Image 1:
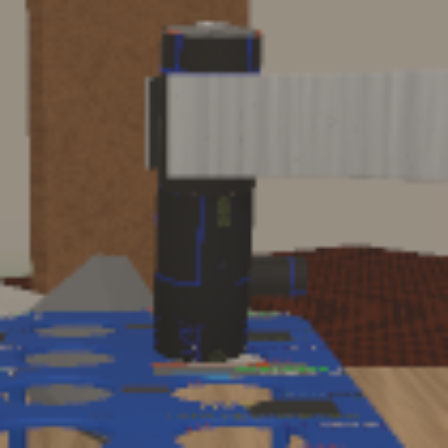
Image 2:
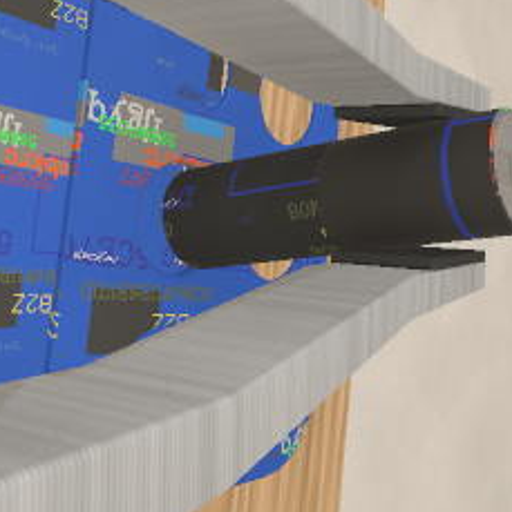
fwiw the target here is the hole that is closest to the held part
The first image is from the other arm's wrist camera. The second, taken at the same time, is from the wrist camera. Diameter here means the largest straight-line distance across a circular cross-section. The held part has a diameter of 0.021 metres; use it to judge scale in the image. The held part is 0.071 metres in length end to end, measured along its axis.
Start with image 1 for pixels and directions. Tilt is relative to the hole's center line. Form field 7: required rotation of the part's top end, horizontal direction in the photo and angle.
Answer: Left, 2°
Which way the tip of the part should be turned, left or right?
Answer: It should be turned to the right.
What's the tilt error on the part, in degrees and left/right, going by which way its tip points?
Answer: 2° left
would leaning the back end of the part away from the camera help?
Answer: yes
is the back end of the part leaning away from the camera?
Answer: no
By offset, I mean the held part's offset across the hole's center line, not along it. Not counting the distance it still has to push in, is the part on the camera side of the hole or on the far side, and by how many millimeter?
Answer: On the camera side, 0.7 mm.
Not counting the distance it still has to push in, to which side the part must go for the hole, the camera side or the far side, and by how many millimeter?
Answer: To the far side, 0.7 mm.
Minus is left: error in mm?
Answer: -3.6 mm
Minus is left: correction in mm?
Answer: 3.6 mm
